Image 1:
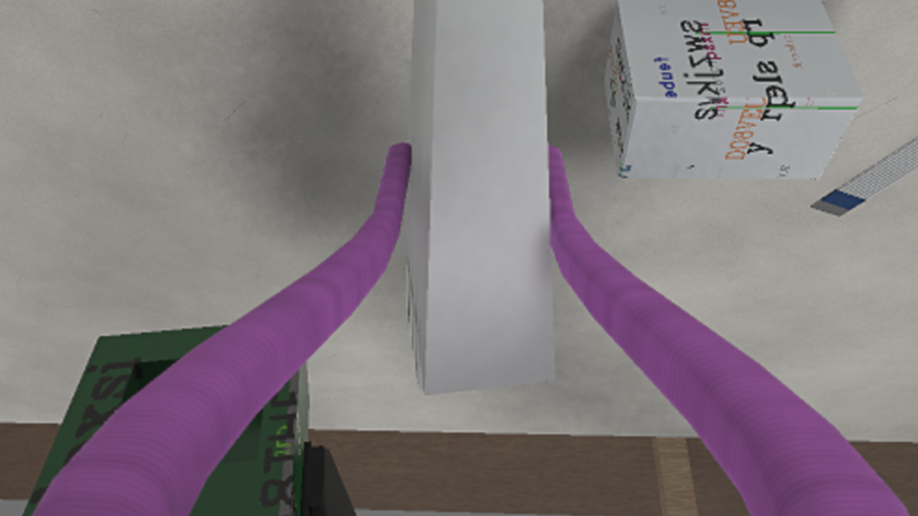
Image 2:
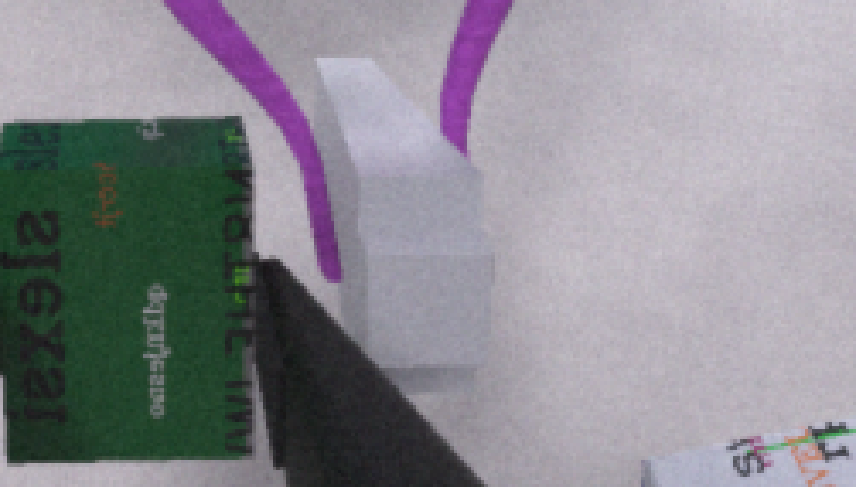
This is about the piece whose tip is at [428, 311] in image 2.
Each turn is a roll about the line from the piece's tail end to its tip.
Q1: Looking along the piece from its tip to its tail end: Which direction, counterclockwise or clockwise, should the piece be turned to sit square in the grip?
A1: Counterclockwise
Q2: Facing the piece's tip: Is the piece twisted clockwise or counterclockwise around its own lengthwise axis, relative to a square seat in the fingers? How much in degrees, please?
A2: 10° clockwise
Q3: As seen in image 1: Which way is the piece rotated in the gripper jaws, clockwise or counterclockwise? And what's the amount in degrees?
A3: 10° counterclockwise
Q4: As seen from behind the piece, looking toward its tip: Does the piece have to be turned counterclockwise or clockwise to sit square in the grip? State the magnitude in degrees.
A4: 10° clockwise
